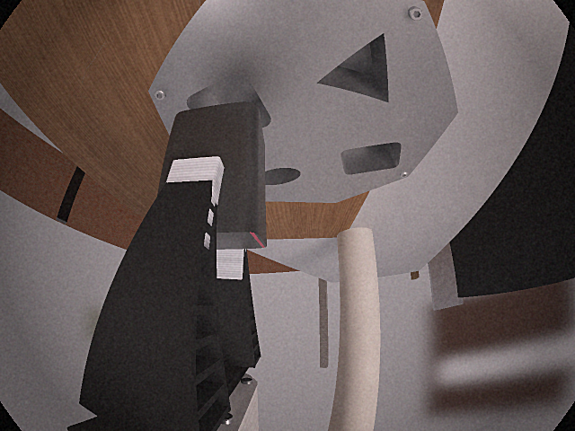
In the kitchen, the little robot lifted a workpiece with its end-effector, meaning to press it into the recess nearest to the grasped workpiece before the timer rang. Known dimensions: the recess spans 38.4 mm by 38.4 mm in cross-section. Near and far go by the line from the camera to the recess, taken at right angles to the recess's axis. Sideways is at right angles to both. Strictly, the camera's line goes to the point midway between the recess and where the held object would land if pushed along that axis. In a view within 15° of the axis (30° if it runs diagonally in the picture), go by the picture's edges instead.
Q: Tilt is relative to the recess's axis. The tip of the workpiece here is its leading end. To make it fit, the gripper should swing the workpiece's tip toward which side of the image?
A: Right
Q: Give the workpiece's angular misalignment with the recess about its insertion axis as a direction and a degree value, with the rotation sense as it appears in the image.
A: clockwise 20 deg
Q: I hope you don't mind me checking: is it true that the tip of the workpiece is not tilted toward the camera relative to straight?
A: No
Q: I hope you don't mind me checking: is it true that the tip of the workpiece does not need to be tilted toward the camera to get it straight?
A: Yes
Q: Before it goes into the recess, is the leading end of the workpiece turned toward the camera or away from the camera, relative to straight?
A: toward
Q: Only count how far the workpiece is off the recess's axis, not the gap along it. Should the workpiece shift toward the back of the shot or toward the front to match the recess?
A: Toward the back
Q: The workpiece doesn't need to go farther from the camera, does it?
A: Yes, it does.
